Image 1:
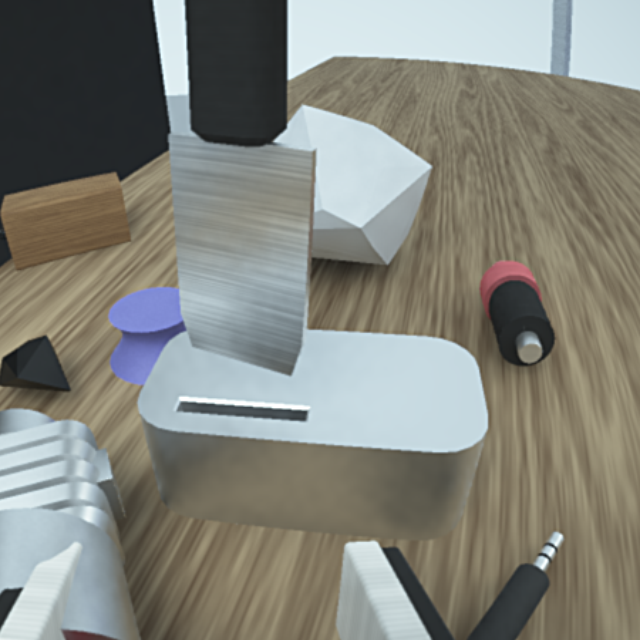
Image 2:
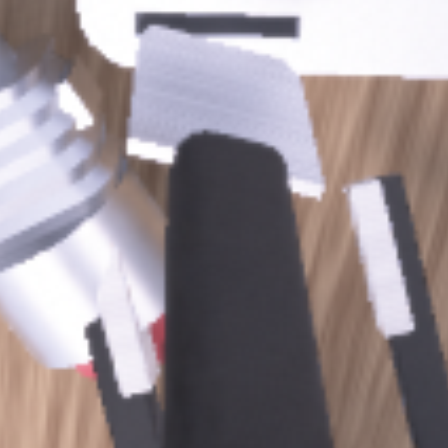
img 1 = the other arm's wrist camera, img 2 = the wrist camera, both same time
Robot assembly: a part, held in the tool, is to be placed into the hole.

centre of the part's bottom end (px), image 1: x=241, y=359
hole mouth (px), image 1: x=240, y=409
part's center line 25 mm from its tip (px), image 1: x=240, y=245
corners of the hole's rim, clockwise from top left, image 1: x=180, y=398, x=307, y=408, x=305, y=420, x=175, y=410
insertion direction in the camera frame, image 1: [0.10, 0.79, 0.61]
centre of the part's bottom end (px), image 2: x=217, y=44
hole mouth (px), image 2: x=216, y=25
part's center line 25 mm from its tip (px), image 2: x=222, y=107
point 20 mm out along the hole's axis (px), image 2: x=210, y=70
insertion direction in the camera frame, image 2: [0.02, -0.44, 0.90]
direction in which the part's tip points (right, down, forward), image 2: [-0.06, -0.44, 0.90]
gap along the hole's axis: 11.9 mm
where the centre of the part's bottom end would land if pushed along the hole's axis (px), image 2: x=221, y=18
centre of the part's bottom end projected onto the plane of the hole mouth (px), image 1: x=245, y=405
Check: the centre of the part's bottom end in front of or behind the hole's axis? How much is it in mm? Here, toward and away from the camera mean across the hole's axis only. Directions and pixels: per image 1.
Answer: 1.1 mm behind
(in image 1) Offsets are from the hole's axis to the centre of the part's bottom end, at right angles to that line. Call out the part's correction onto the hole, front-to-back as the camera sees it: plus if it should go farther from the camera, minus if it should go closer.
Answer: -1.1 mm
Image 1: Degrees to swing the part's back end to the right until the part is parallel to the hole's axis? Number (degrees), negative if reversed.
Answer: -4
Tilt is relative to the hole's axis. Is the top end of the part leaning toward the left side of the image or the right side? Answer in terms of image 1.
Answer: Right side
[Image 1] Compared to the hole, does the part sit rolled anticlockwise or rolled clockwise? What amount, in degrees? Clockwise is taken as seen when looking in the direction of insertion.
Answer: 15 degrees clockwise
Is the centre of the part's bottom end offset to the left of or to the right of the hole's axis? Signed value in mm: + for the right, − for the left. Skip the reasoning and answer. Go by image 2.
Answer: +0.5
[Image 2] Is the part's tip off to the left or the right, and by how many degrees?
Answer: The left, 4°
